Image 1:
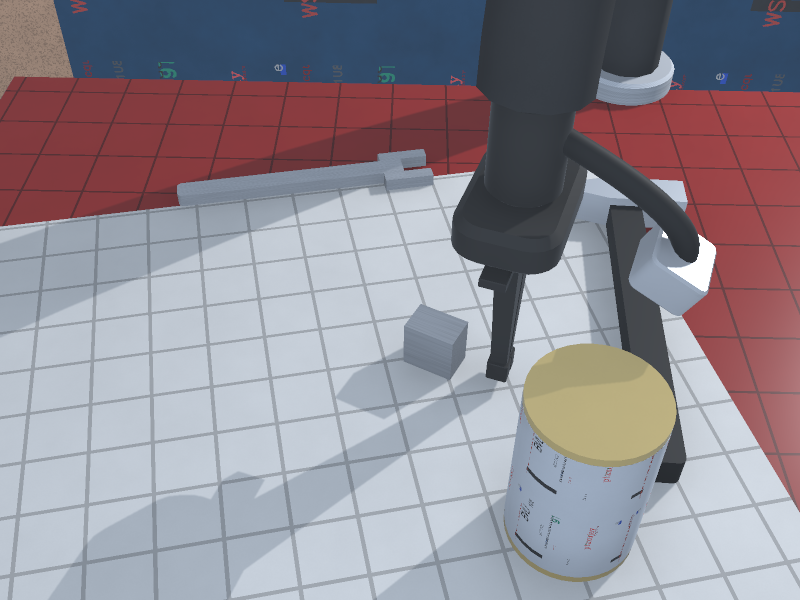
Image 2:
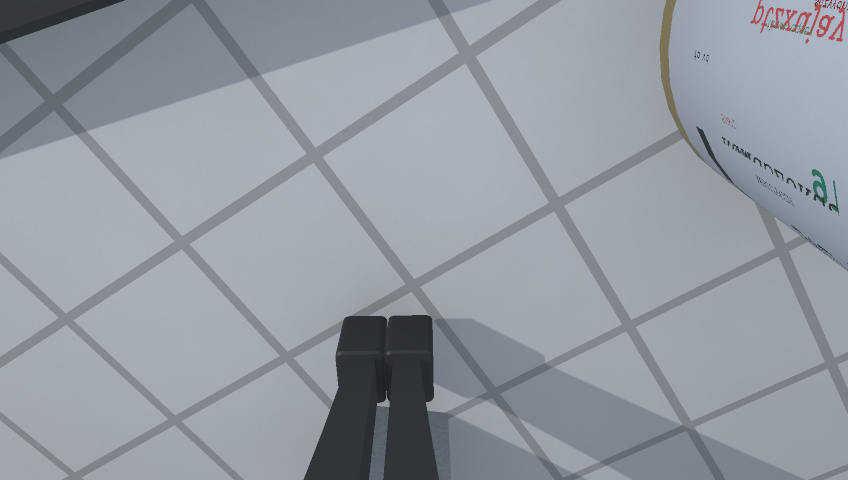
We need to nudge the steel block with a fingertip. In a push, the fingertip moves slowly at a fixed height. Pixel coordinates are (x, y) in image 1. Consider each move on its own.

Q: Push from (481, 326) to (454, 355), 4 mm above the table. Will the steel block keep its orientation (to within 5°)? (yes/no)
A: no

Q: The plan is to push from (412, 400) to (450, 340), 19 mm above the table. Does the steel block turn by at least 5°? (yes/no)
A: yes

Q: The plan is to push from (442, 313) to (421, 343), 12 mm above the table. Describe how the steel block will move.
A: It slides, and turns counterclockwise by about 45° (seen from above).

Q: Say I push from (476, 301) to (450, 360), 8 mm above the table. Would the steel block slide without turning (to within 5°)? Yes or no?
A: No

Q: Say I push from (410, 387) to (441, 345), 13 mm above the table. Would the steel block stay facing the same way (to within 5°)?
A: No.

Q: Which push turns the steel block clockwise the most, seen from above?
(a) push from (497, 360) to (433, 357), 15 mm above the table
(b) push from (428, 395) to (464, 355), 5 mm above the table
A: (a)

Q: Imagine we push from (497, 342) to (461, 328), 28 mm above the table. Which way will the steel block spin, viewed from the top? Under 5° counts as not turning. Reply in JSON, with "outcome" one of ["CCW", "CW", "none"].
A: {"outcome": "CCW"}

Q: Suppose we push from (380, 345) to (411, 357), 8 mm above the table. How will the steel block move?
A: It slides, and turns counterclockwise by about 15° (seen from above).
